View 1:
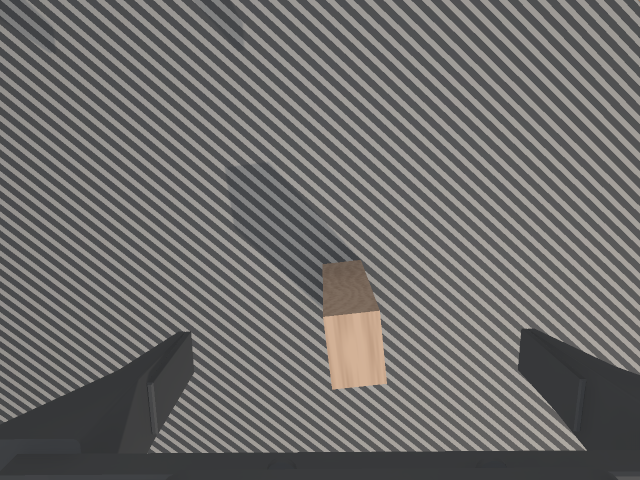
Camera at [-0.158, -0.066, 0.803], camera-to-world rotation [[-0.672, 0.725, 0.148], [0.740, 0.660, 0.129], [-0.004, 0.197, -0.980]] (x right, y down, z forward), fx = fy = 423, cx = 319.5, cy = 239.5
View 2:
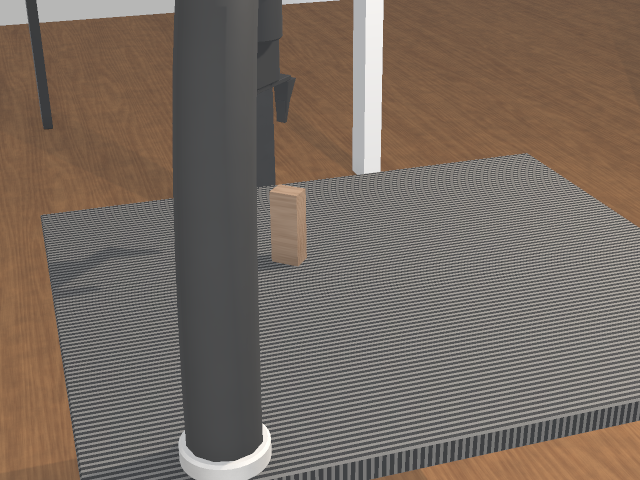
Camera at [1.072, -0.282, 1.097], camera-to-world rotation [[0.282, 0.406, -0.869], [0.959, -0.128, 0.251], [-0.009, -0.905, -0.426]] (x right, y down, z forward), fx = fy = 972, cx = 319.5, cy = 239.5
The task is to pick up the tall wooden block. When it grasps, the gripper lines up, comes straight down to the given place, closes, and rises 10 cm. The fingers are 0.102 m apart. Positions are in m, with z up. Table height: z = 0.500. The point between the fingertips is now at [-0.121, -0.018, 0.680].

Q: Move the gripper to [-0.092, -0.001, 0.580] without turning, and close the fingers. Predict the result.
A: It's held firmly, and lifts cleanly.

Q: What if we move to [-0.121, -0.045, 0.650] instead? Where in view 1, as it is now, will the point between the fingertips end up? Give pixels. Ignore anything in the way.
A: [297, 270]

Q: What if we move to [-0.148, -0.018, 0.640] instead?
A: [395, 257]
